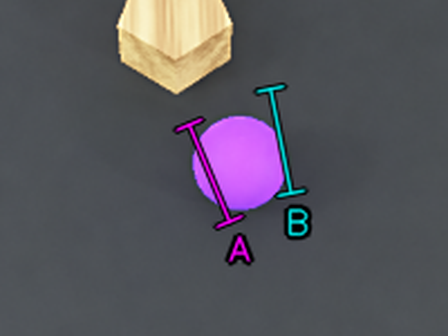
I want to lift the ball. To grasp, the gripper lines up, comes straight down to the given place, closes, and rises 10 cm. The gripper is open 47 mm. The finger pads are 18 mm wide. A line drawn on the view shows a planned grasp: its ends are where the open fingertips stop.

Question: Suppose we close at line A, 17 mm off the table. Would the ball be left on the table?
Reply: No.
